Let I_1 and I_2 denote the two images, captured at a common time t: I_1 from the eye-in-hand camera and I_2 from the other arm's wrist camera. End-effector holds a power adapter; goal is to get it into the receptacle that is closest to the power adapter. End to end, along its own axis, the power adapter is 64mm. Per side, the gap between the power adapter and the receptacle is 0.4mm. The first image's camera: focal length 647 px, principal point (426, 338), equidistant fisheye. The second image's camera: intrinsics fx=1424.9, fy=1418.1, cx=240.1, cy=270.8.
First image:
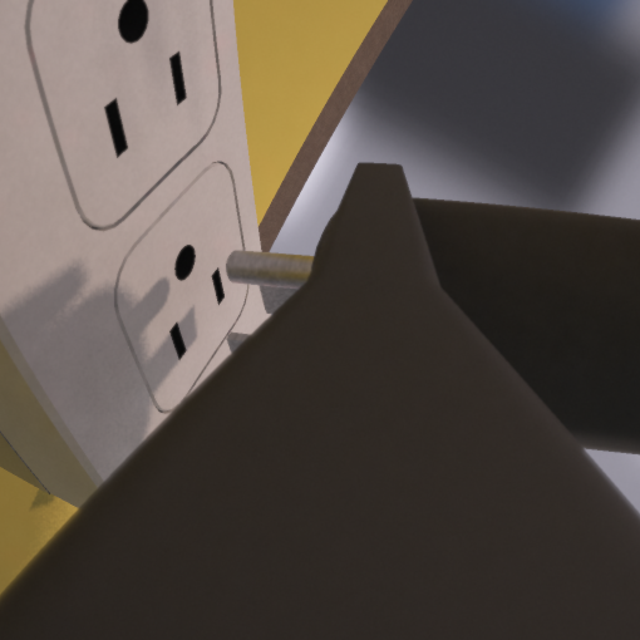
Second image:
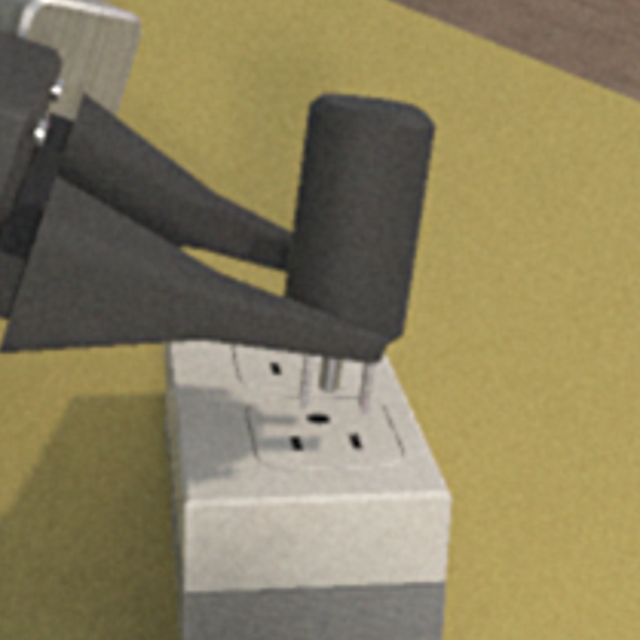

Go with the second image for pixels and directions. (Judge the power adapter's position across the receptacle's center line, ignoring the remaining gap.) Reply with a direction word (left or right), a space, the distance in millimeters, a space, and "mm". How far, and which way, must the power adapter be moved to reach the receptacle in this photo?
left 1.5 mm
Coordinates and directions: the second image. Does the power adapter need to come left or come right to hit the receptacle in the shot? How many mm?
Left, 1.5 mm
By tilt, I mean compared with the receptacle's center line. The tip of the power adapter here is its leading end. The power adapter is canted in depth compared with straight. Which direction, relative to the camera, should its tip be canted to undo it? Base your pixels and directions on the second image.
Away from the camera
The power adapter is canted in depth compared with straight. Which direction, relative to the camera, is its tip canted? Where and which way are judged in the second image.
Toward the camera
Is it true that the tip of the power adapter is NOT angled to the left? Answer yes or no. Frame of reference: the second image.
no
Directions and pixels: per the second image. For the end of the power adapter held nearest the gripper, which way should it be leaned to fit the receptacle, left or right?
left
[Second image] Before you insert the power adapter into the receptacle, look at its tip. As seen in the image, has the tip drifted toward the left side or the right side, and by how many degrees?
The left side, 6 degrees
